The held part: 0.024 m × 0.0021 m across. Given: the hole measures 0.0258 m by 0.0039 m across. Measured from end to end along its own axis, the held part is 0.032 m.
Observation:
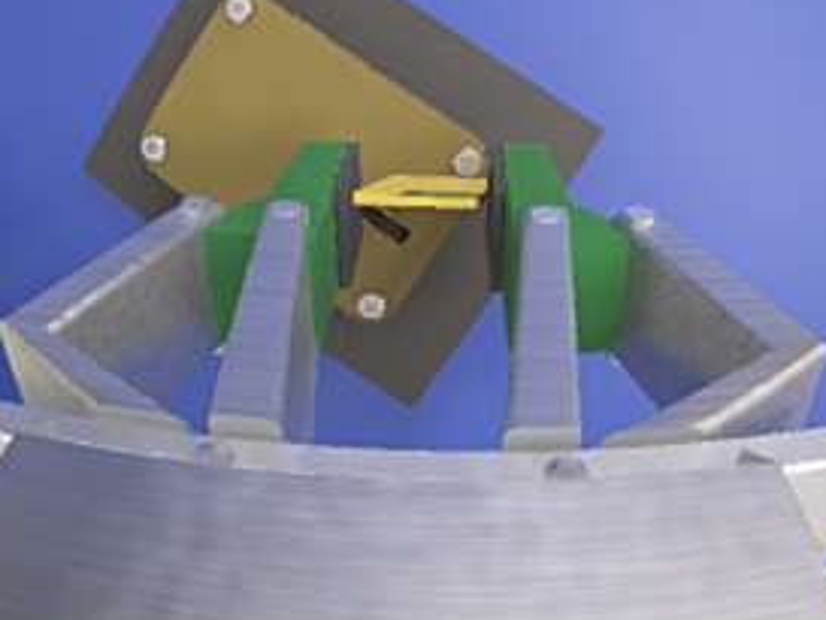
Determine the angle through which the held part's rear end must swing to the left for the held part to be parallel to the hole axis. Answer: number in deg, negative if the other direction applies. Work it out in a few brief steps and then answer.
Leading end at [443, 181]
30 mm back along its center line: [416, 199]
If it were straight, that would be at [432, 194]
The difference has a component of 16.3 px to the left
At about 5.28 px/mm, that's 16.3 / 5.28 = 3.1 mm
Its rear end leans asin(3.1 / 30) = 6° that way, so its leading end points to the right
Answer: -6
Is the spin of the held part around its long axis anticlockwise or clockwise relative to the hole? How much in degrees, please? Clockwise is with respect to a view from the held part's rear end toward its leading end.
Anticlockwise, 33°
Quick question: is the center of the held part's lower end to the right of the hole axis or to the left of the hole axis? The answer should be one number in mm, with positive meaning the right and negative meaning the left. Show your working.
Leading end at [443, 181], hole at [360, 207]
Gap along the axis ≈ 2.6 mm
Pushed straight in, it lands at [444, 180]
Its miss has a component of 84.0 px to the right
Scale that way ≈ 4.26 px/mm
Offset = 84.0 / 4.26 = 19.7 mm
Answer: 19.7
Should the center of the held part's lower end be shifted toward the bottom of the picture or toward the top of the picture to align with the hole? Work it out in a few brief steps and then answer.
Leading end at [443, 181], hole at [360, 207]
Gap along the axis ≈ 2.6 mm
Pushed straight in, it lands at [444, 180]
Its miss has a component of 28.1 px toward the top of the picture
Scale that way ≈ 4.26 px/mm
Offset = 28.1 / 4.26 = 6.6 mm
Answer: Down
